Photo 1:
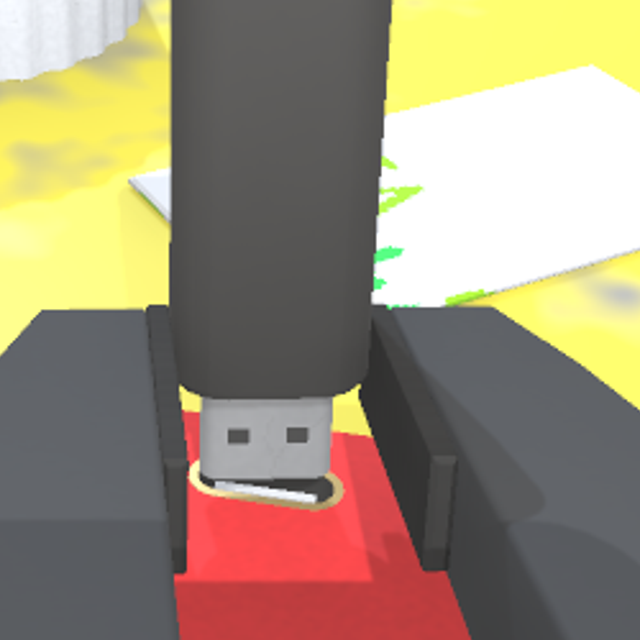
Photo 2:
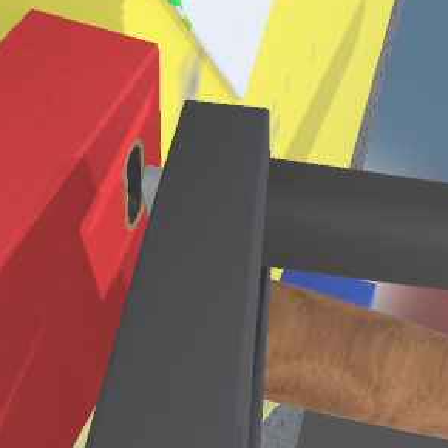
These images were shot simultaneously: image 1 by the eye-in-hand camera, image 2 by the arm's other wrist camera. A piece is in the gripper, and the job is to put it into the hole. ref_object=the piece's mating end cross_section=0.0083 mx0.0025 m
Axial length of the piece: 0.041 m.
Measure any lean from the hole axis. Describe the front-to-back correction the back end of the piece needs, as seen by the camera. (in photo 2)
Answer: Leaning toward the camera
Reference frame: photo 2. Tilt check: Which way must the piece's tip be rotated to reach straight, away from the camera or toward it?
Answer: The tip must be rotated 4° away from the camera.
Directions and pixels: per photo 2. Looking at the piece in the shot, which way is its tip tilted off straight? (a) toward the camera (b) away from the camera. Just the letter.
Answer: a
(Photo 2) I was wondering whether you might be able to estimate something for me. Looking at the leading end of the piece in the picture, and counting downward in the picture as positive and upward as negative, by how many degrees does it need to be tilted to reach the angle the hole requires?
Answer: -8°
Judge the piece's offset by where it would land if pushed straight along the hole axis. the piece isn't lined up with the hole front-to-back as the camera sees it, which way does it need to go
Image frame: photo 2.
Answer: back, away from the camera
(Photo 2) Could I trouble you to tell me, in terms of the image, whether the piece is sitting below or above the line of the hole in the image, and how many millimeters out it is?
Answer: Below, 0.7 mm
